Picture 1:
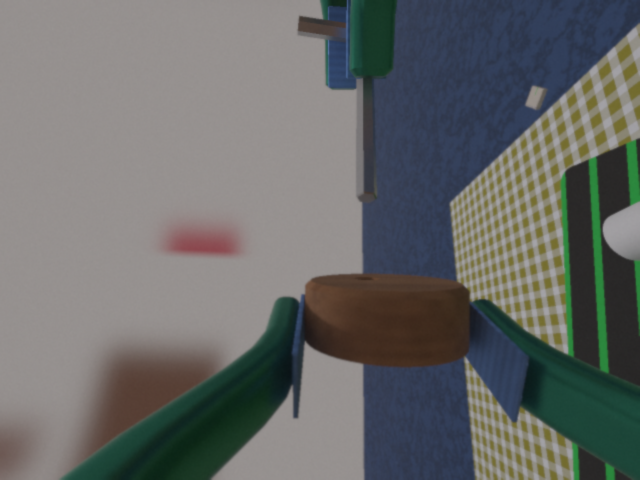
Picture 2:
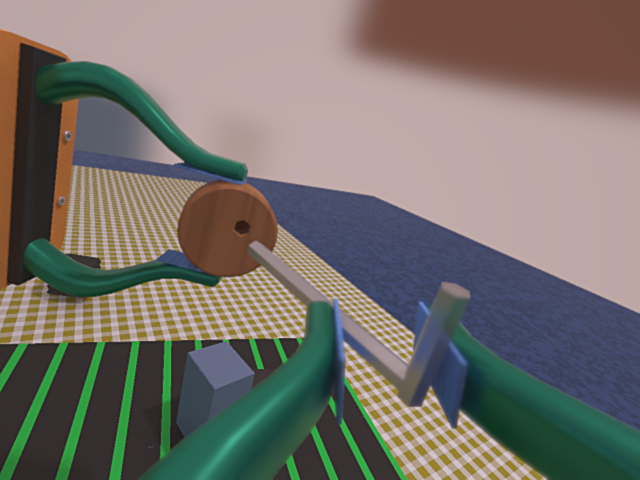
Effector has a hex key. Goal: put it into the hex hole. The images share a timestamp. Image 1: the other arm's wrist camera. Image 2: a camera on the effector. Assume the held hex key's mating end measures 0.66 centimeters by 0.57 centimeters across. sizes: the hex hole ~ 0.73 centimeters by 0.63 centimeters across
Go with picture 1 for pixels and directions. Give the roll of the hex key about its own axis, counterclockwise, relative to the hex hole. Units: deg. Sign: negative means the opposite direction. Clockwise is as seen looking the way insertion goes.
7
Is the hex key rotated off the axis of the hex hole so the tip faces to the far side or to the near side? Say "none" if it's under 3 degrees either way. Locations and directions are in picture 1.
Near side
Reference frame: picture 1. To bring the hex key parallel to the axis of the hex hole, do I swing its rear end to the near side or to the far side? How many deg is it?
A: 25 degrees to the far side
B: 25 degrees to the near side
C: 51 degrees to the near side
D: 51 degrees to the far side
B
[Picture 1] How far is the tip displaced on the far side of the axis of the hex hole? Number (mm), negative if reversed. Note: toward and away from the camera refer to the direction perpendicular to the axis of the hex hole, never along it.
3.0
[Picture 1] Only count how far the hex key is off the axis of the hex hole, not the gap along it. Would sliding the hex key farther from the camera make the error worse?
Yes
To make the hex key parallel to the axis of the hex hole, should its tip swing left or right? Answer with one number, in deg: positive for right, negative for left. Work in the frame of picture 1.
-1
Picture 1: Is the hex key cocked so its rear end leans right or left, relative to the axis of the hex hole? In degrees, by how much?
1 degree left
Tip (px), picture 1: (366, 198)
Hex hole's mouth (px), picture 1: (366, 278)
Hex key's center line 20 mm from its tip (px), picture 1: (365, 146)
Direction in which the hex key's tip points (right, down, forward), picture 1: [-0.05, 0.90, -0.42]
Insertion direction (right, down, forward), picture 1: [-0.01, 1.00, 0.00]
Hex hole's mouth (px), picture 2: (242, 228)
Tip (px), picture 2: (254, 247)
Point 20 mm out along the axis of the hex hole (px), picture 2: (245, 242)
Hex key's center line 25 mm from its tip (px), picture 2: (290, 279)
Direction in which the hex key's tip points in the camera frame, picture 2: [-0.62, -0.41, 0.67]
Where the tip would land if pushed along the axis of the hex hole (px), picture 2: (248, 229)
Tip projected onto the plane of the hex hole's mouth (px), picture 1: (365, 277)
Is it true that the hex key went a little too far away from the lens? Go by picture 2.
Yes
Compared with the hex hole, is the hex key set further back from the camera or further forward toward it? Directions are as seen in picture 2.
Further back
